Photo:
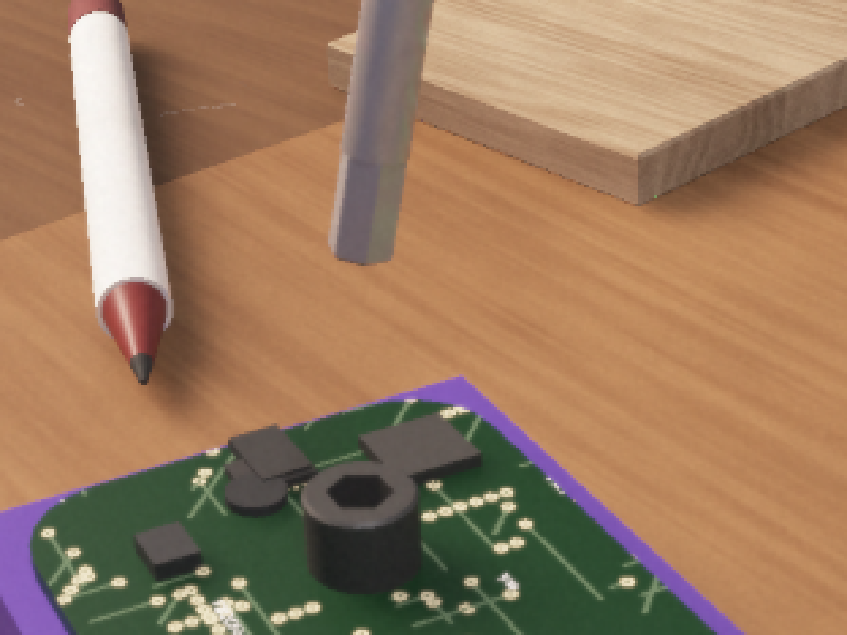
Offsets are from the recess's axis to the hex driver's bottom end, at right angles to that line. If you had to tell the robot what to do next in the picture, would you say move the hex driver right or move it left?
I'd say move it left.
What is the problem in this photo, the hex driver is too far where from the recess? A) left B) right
B
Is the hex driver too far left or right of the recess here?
right
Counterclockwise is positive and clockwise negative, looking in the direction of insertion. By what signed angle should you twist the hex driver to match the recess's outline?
+16°
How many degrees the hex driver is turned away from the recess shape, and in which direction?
16° clockwise
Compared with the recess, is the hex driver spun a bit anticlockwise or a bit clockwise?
clockwise
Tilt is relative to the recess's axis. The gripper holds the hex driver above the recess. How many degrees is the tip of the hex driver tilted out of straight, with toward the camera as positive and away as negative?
+5°
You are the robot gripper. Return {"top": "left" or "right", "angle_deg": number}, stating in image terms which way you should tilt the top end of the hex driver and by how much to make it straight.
{"top": "left", "angle_deg": 11}
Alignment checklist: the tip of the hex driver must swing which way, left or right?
right
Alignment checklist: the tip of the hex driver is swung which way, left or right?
left
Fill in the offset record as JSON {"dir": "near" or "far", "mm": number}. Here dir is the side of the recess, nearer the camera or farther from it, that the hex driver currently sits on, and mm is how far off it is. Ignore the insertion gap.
{"dir": "near", "mm": 7.4}
